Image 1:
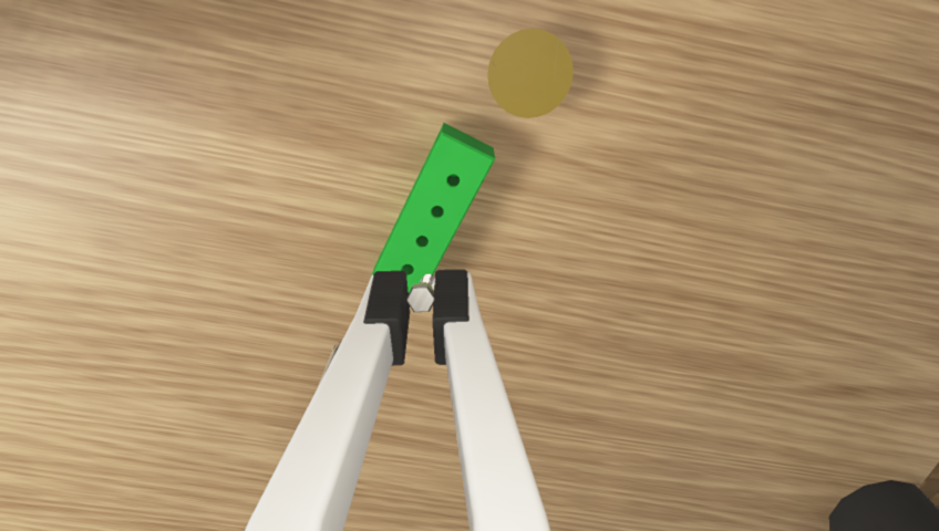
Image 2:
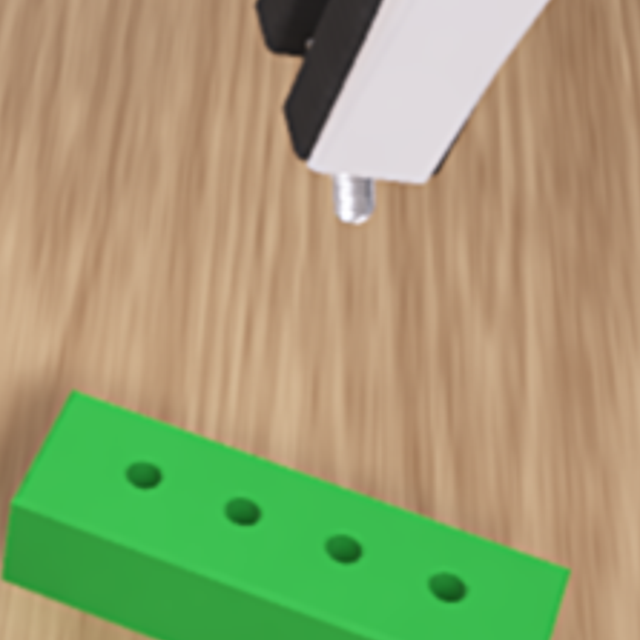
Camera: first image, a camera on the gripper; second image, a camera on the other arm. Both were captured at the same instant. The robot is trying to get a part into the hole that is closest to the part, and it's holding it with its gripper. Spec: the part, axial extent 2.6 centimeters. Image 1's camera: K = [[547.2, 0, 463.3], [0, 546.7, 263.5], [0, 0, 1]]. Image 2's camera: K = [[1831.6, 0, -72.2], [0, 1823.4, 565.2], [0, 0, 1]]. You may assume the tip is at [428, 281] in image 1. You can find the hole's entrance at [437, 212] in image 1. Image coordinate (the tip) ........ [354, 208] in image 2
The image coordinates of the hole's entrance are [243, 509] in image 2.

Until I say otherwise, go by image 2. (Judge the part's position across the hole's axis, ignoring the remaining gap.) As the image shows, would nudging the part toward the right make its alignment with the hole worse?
Yes

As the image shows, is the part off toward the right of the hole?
Yes

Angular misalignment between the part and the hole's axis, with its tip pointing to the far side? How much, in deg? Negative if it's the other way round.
7.1

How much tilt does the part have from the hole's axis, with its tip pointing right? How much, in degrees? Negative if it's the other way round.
13.8

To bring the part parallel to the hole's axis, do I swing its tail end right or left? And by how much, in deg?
13.8° right
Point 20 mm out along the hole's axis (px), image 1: [435, 229]
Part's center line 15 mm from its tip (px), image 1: [424, 291]
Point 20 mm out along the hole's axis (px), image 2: [269, 424]
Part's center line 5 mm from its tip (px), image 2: [353, 179]
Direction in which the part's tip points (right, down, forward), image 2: [0.22, 0.53, 0.81]
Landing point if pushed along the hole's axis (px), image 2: [258, 510]
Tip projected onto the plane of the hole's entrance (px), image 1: [437, 217]
